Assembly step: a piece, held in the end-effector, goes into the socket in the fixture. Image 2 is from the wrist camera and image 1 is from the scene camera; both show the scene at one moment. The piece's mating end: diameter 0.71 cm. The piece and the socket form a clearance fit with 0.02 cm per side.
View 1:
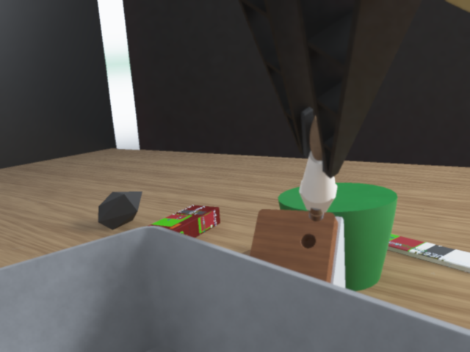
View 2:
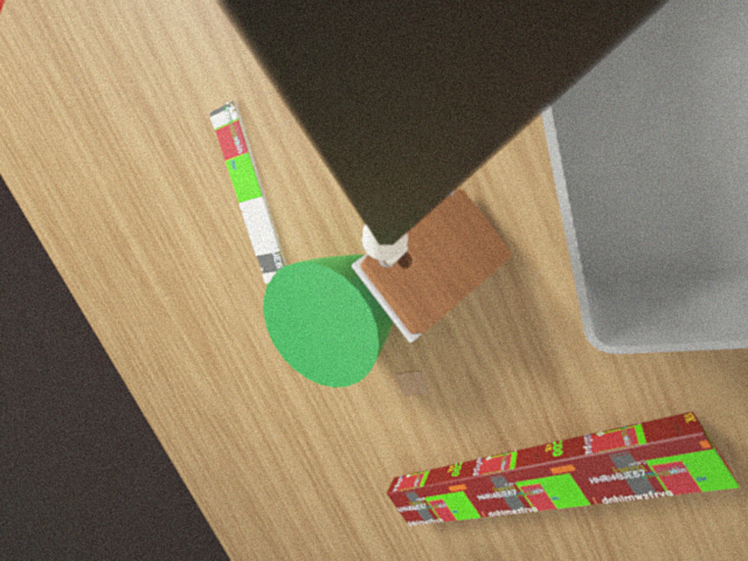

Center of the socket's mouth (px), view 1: (308, 241)
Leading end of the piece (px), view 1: (316, 215)
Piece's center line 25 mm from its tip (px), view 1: (318, 184)
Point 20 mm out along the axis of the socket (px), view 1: (297, 226)
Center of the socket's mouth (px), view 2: (405, 260)
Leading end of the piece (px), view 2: (387, 259)
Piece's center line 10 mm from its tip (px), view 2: (386, 250)
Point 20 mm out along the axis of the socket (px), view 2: (422, 246)
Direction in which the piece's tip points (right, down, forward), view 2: [0.07, 0.25, 0.96]
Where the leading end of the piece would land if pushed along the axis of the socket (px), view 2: (381, 264)
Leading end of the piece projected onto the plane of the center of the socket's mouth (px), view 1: (320, 222)
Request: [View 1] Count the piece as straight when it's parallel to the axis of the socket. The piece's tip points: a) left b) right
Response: a
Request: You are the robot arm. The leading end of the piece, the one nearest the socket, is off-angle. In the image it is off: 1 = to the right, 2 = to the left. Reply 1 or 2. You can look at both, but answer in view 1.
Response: 2
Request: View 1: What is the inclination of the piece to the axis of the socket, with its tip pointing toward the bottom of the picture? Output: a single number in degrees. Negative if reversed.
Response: +9
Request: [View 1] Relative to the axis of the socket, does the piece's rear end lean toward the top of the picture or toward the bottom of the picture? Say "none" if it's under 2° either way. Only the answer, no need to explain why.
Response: Up
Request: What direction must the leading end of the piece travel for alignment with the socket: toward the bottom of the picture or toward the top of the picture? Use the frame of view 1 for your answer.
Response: Down
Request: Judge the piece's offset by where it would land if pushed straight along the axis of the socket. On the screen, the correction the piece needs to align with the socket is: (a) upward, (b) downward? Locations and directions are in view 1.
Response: (b) downward
